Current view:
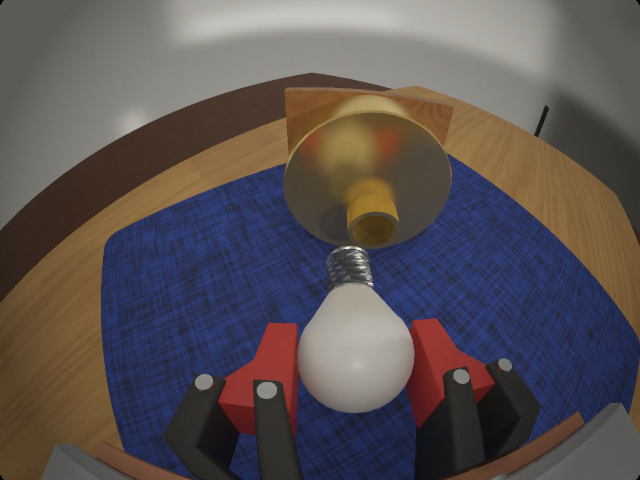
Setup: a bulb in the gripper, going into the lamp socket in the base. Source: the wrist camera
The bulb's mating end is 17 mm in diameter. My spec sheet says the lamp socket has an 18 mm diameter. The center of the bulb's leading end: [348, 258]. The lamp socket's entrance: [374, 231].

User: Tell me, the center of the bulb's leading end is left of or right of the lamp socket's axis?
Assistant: Left

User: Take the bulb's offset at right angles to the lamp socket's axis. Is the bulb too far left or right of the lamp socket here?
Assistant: left

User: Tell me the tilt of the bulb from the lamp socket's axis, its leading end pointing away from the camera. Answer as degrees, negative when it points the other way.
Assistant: -1

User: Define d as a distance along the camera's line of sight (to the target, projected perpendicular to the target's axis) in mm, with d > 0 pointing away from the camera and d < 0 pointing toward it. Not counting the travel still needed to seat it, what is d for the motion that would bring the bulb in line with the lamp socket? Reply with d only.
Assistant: -1.1

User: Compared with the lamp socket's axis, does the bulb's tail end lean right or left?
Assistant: Right

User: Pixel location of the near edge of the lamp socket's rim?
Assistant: [373, 215]

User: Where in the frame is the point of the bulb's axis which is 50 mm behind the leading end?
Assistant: [357, 392]

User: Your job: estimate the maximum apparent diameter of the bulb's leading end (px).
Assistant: 39 px

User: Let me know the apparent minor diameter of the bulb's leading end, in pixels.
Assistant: 24 px

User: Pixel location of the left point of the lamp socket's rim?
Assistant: [352, 233]

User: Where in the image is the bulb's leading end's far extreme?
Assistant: [349, 269]

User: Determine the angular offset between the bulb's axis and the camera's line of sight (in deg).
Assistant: 53°

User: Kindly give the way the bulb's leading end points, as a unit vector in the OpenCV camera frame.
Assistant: [0.00, -0.75, 0.66]

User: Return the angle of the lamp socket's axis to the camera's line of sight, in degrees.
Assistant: 46°

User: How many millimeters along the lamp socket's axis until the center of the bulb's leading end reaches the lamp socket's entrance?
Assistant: 12.2 mm

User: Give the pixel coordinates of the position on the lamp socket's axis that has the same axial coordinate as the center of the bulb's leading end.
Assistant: [377, 254]

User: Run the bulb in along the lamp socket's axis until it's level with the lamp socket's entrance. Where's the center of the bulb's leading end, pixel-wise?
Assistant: [347, 235]
